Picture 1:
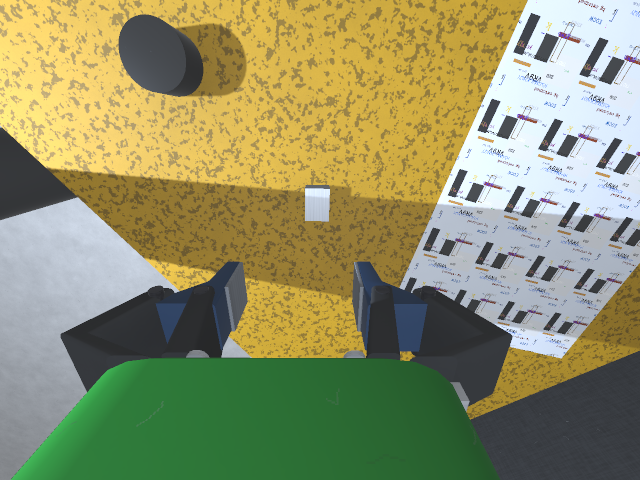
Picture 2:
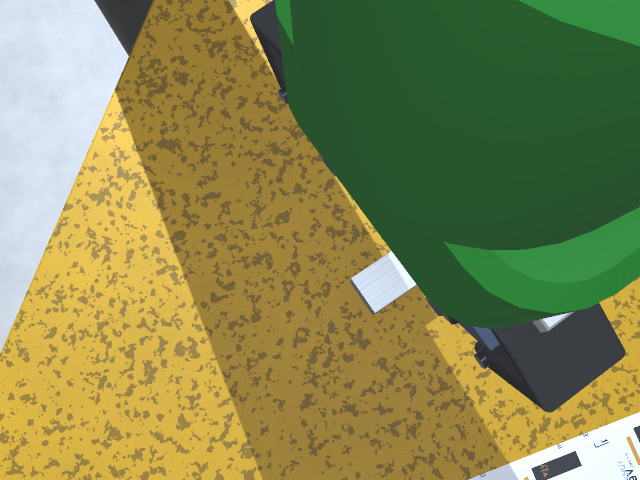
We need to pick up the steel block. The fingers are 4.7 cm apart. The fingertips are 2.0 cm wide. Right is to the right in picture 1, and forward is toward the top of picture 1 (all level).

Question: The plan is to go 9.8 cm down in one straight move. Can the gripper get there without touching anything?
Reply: Yes
